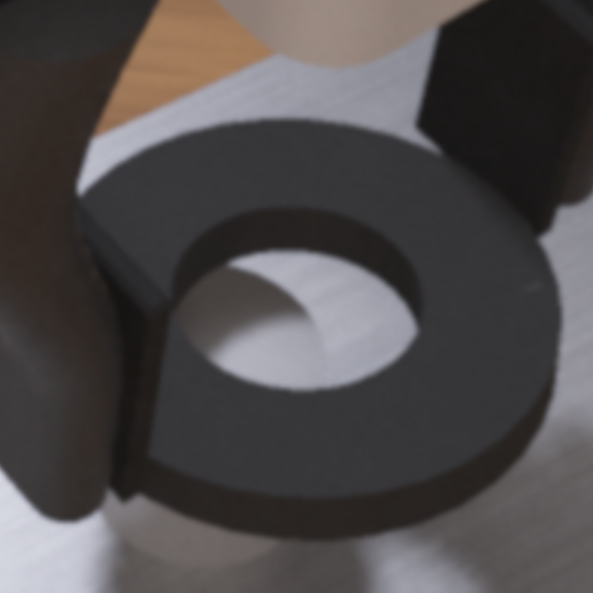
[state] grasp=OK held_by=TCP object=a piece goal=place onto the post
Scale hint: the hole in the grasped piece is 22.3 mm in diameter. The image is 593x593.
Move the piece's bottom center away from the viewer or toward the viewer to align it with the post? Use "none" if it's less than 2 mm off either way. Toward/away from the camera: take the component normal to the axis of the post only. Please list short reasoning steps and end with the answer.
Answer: Bottom at [294, 340], post at [209, 352]
Gap along the axis ≈ 4.5 mm
Pushed straight on, it lands at [290, 370]
Its miss has a component of 5.9 px toward the viewer
Scale that way ≈ 8.66 px/mm
Offset = 5.9 / 8.66 = 0.7 mm
=> none

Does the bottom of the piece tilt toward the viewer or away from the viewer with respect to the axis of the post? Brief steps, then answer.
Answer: Bottom at [294, 340]
10 mm back along its center line: [297, 262]
If it were straight, that would be at [303, 270]
The difference has a component of 7.0 px away from the viewer
At about 8.74 px/mm, that's 7.0 / 8.74 = 0.8 mm
Its back end leans asin(0.8 / 10) = 5° that way, so its bottom points toward the viewer
=> toward
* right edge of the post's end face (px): [326, 369]
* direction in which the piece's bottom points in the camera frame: [0.09, 0.78, 0.61]
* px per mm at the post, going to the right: 10.9
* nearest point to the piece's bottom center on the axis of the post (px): [212, 322]
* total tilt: 6°
